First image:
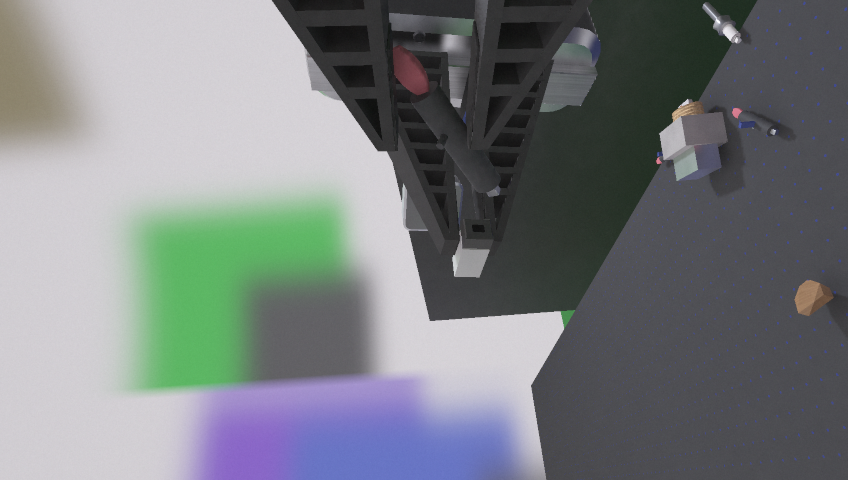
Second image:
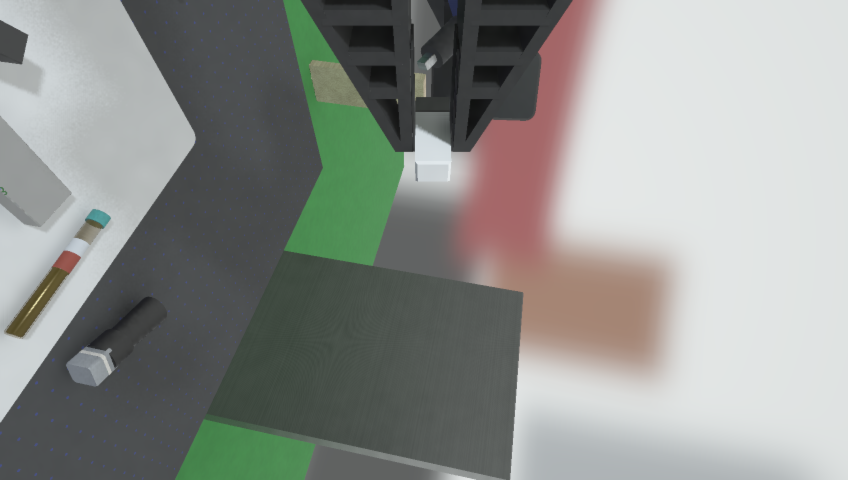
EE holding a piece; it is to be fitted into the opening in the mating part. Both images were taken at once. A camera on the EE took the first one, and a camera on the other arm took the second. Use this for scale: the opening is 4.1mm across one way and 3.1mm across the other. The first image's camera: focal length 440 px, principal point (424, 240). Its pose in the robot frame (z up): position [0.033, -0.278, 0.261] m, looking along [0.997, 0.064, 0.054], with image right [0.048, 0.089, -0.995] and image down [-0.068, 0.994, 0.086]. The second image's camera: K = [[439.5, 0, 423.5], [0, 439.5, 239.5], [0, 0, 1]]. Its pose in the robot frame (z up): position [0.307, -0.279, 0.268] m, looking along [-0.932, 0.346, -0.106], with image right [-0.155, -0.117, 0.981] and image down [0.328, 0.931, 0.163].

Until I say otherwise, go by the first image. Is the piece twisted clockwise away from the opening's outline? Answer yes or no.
Yes

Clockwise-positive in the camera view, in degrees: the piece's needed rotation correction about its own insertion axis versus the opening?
-23°

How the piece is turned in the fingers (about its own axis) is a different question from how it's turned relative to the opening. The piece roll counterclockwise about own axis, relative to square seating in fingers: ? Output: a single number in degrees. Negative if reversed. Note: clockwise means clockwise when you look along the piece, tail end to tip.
-23

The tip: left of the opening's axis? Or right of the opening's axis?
Right

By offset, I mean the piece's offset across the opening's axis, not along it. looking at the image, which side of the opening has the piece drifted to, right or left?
right

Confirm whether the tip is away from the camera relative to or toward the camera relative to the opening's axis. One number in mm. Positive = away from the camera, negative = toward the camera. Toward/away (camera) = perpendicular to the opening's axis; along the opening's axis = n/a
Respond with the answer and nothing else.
+4.3

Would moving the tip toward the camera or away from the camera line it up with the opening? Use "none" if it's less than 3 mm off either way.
Toward

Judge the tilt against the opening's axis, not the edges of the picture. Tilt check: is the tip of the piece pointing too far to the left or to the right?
right

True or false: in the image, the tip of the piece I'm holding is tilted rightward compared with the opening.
True
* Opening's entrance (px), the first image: (478, 228)
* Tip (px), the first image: (494, 193)
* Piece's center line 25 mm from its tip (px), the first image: (453, 134)
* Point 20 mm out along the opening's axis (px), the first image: (492, 185)
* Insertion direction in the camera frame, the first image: [-0.10, 0.59, 0.80]
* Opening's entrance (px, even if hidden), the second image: (432, 107)
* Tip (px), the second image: (422, 66)
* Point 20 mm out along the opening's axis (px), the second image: (431, 61)
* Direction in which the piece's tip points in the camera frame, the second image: [-0.62, 0.73, -0.27]
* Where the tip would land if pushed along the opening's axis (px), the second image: (421, 97)
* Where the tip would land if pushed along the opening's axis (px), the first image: (485, 220)
